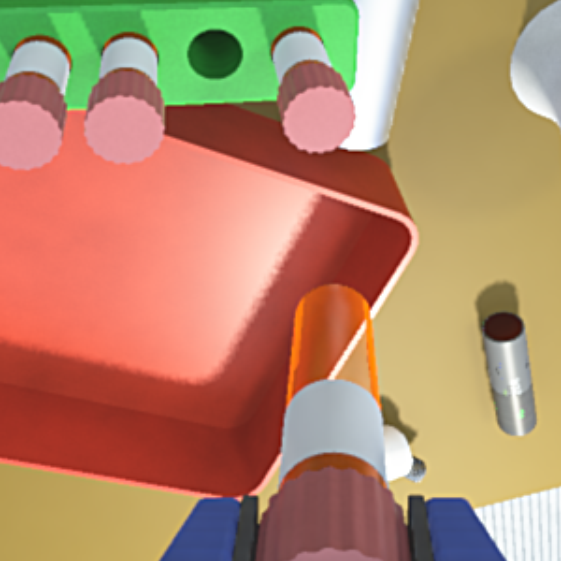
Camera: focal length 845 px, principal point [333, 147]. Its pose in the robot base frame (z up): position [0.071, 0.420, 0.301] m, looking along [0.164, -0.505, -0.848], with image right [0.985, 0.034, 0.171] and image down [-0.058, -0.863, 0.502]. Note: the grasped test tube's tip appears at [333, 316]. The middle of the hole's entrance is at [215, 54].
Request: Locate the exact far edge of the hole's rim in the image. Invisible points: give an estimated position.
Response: [220, 79]

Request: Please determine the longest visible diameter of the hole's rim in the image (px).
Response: 56 px

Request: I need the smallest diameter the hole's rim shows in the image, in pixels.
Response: 51 px

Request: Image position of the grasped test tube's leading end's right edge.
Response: [367, 311]

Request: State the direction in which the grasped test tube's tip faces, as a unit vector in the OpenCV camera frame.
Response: [0.00, -0.25, 0.97]

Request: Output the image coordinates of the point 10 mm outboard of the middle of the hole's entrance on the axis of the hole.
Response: [217, 75]

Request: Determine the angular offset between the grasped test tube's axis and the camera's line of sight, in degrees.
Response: 25.8°

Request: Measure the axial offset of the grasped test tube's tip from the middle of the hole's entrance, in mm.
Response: 73.0 mm

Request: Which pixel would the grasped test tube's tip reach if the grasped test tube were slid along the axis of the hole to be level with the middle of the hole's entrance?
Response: [275, 91]

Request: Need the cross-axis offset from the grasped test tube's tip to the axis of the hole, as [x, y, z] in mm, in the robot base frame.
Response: [-12.8, 9.2, 0.0]

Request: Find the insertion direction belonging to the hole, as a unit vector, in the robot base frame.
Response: [0.00, 0.00, -1.00]

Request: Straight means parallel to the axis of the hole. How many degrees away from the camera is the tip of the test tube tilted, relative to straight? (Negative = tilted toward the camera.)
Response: 17.4°

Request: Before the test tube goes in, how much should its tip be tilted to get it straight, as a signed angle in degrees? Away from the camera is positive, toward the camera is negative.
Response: -17.4°

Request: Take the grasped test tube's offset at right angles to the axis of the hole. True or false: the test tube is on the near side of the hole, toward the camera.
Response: False

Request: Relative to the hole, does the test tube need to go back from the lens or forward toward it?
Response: Forward toward the lens, 11.1 mm.

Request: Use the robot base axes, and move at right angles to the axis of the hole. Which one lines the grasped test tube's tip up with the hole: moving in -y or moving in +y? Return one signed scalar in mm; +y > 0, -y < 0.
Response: +9.2

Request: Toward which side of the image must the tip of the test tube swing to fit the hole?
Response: Left

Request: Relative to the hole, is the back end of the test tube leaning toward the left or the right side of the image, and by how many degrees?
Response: Toward the left side, 7.4 degrees

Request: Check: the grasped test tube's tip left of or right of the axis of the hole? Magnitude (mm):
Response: Right, 11.2 mm

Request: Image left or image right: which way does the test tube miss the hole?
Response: Image right

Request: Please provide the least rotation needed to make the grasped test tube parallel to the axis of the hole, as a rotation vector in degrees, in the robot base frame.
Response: [16, 10, 0]
